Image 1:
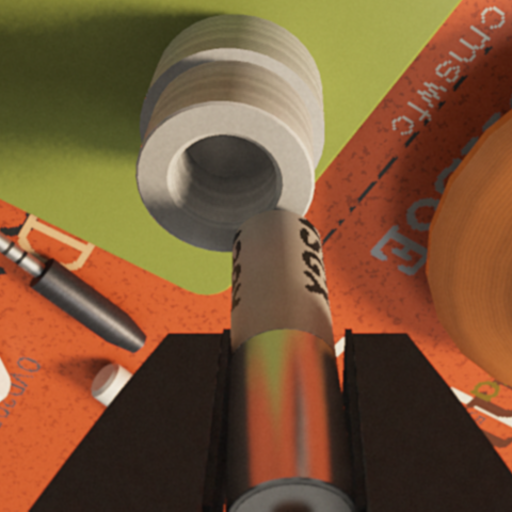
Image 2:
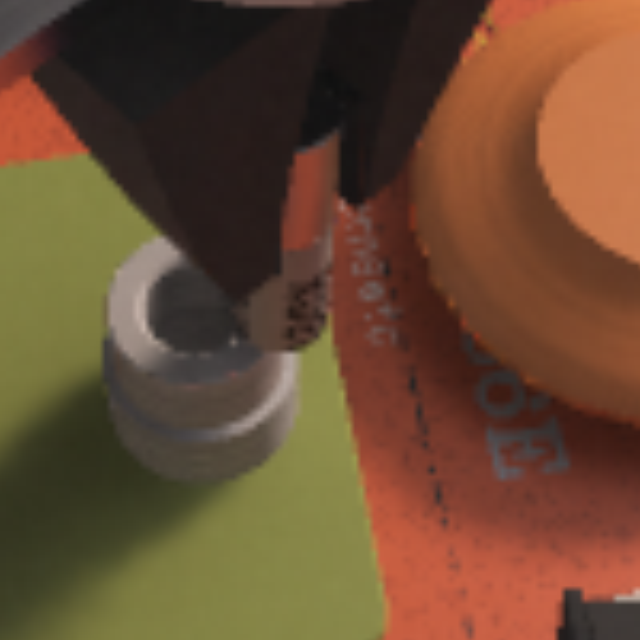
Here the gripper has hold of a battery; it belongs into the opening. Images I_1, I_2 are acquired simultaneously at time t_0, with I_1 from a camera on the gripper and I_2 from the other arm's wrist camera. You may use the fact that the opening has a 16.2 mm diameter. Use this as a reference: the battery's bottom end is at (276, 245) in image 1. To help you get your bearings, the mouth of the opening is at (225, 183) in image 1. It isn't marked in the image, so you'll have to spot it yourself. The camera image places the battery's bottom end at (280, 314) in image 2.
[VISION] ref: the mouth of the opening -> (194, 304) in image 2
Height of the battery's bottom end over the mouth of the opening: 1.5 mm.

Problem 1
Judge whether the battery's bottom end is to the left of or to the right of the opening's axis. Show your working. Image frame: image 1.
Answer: Tip at (276, 245), opening at (225, 183)
Gap along the axis ≈ 1.5 mm
Pushed straight in, it lands at (277, 239)
Its miss has a component of 56.8 px to the right
Scale that way ≈ 6.28 px/mm
Offset = 56.8 / 6.28 = 9.0 mm
Answer: Right
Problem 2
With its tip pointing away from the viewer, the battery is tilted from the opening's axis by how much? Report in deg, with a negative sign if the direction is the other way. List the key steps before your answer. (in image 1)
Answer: If it were straight, the battery would be seen about 37° from end-on
It's seen about 36° from end-on
Its back end leans 37 - 36 = 1° toward the viewer, so its tip points away from the viewer
Answer: 1
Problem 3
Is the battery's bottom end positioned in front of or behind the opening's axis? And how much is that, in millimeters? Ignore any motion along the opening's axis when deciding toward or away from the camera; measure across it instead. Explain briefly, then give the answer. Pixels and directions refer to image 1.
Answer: Image 1: tip at (276, 245), opening at (225, 183)
Image 2: tip at (280, 314), opening at (194, 304)
Let g be the gap along the axis, d the offset away from image 1's camera, and s the offset to the right in image 1
s ≈ 9.1 mm
In image 1 it looks 8.7 mm out along the axis: 0.54 g + 0.84 d - 0.06 s = 8.7
In image 2 it looks -2.8 mm out along the axis: 0.5 g - 0.75 d + 0.44 s = -2.8
Solving: g = 1.5 mm, d = 10.1 mm
Answer: Behind, 10.1 mm
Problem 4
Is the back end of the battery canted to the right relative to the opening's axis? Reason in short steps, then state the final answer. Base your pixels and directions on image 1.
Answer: Tip at (276, 245)
30 mm back along its center line: (284, 383)
If it were straight, that would be at (271, 386)
The difference has a component of 12.8 px to the right
At about 7.76 px/mm, that's 12.8 / 7.76 = 1.6 mm
Its back end leans asin(1.6 / 30) = 3° that way, so its tip points to the left
Answer: Yes
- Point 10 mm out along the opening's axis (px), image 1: (219, 220)
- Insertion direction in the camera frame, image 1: [0.00, -0.54, 0.84]
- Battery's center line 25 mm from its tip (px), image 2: (284, 220)
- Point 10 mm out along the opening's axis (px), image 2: (191, 271)
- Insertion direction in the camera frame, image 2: [0.02, 0.52, 0.85]
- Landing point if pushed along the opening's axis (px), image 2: (280, 319)
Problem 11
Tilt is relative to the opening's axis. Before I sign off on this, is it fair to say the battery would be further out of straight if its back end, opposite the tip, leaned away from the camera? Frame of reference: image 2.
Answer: Yes
